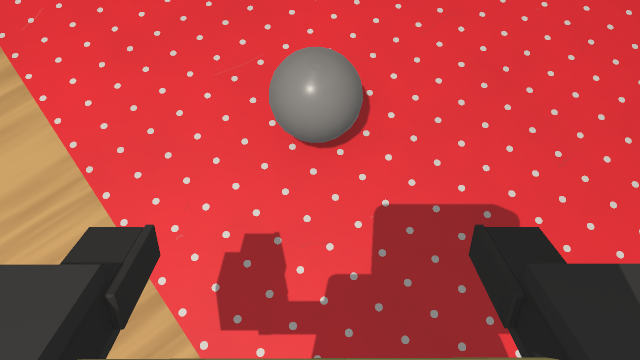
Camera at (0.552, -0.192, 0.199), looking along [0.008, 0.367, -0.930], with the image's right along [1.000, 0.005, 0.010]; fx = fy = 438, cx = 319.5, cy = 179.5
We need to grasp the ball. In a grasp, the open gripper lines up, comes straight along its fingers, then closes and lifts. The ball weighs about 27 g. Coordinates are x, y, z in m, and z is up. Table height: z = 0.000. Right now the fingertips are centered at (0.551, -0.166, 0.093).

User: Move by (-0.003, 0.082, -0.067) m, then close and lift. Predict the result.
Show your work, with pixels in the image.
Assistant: Open fingertips: (227, 98) and (395, 98)
Their height above the table: 0.026 m
Way in: clear.
The fingers overlap it by 0.016 m from their tips.
Width at the pads: 0.041 m
Once gripped, the pads press on it about 20° from head-on.
Weight: about 27 g
Center of mass: (315, 95)
The pads can hold that.
Answer: It's held firmly, and lifts cleanly.

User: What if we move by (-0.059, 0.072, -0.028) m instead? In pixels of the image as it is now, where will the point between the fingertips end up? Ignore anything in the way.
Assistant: (154, 63)

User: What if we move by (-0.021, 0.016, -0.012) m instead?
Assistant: (240, 194)
